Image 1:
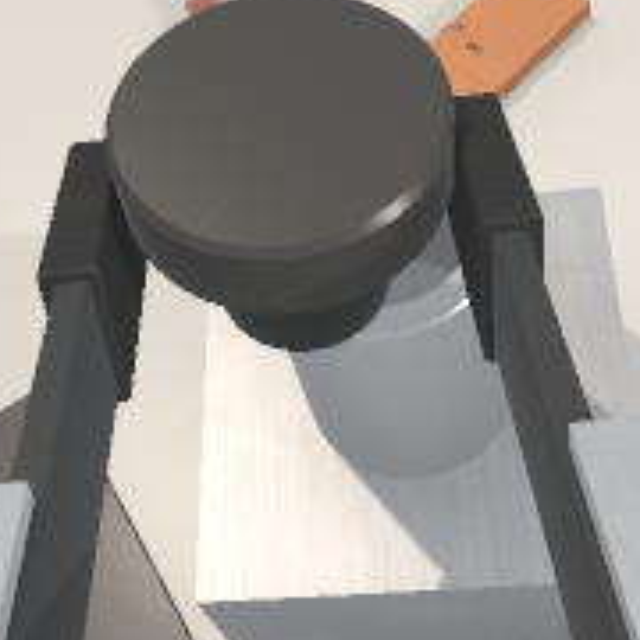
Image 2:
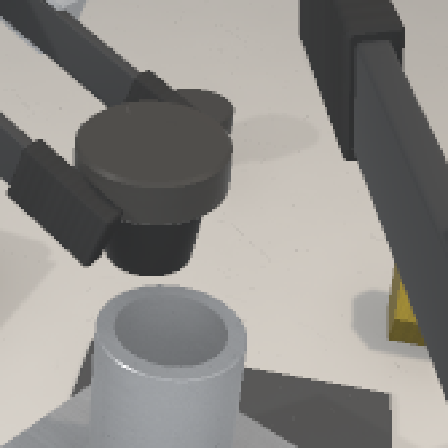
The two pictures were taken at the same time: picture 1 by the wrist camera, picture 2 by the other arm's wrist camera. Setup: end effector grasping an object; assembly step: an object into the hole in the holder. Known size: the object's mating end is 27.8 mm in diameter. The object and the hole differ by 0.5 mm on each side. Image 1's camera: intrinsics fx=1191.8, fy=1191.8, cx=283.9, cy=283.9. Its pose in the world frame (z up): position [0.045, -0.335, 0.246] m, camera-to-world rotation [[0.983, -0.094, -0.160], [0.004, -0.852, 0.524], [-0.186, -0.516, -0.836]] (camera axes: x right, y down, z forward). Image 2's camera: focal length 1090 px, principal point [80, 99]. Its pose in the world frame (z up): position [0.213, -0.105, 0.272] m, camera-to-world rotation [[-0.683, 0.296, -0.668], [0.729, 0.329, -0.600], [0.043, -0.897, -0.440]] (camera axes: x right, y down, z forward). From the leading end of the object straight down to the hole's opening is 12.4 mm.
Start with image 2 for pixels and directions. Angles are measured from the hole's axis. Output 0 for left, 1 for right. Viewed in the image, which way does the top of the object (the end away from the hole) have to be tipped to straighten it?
1
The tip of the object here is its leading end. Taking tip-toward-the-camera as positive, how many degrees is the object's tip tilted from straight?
-4.6 degrees
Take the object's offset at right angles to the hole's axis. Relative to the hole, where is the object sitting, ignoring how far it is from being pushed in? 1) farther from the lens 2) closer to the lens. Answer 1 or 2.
1
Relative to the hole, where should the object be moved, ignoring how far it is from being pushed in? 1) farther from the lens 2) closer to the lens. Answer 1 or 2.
2
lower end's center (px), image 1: [304, 277]
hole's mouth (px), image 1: [377, 224]
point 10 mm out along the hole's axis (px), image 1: [368, 184]
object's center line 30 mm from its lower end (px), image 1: [280, 132]
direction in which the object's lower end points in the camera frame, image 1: [0.11, 0.54, 0.83]
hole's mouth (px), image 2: [171, 329]
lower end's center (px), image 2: [148, 248]
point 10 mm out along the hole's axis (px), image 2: [174, 296]
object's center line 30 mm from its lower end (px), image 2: [153, 152]
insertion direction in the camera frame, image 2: [-0.04, 0.90, 0.44]
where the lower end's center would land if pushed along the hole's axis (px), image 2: [145, 287]
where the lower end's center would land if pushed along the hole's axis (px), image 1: [319, 322]
